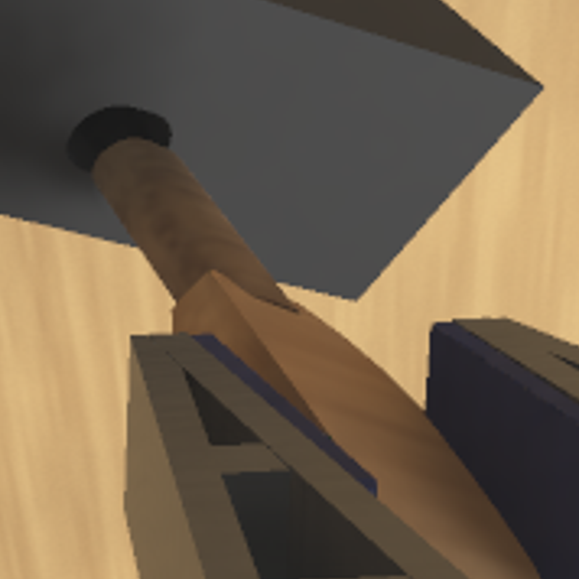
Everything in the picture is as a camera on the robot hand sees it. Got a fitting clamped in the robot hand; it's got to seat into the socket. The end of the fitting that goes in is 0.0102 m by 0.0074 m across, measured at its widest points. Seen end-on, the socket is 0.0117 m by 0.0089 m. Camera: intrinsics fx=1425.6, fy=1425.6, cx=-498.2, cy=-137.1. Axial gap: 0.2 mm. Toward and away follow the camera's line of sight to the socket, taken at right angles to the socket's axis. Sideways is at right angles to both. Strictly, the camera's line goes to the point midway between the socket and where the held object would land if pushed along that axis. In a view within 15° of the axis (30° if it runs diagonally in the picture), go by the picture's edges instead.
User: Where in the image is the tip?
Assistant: [135, 168]
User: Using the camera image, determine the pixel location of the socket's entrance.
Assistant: [119, 142]
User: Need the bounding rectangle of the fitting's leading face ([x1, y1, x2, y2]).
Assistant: [93, 138, 176, 197]
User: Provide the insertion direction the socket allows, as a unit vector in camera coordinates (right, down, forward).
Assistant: [-0.10, -0.49, 0.87]
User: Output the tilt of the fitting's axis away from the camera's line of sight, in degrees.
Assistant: 50°
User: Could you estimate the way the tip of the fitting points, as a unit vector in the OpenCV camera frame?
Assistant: [-0.10, -0.49, 0.87]
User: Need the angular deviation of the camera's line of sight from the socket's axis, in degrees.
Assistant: 49°
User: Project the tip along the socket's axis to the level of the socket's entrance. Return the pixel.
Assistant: [134, 167]
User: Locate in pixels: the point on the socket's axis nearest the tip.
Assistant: [119, 143]
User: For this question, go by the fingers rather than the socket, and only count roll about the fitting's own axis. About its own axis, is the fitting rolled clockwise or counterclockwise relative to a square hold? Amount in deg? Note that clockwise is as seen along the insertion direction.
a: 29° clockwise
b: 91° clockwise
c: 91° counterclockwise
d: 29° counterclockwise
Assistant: a
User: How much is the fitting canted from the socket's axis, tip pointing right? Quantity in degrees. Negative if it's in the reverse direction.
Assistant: 0
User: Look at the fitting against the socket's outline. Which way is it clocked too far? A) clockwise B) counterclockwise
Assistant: A
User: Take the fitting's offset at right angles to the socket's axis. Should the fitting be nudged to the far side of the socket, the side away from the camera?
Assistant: No
